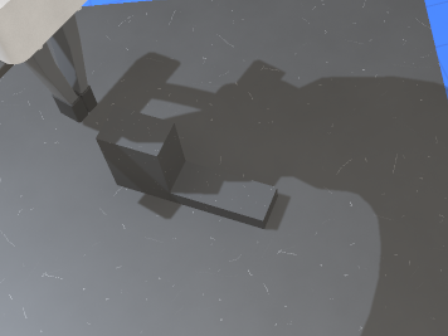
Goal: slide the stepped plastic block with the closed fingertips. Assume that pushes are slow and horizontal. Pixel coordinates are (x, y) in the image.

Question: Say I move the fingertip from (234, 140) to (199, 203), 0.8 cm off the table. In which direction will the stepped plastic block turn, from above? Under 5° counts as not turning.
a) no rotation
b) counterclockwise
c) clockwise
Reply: c
